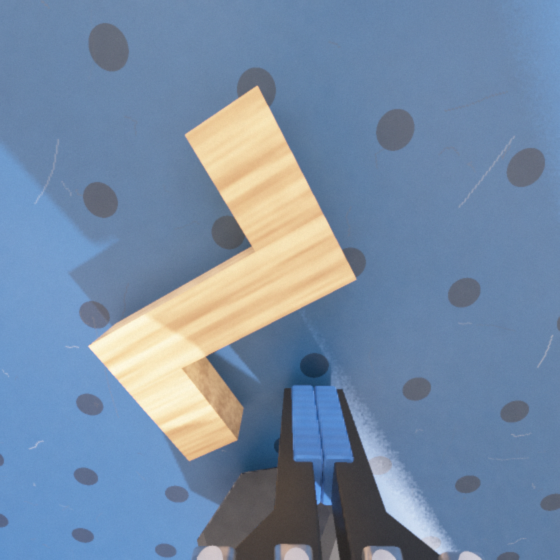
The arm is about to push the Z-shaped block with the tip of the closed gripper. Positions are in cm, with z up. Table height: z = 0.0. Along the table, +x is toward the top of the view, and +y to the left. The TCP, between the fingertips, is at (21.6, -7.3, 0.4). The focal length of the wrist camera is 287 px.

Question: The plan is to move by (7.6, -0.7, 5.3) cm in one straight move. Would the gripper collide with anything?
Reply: No
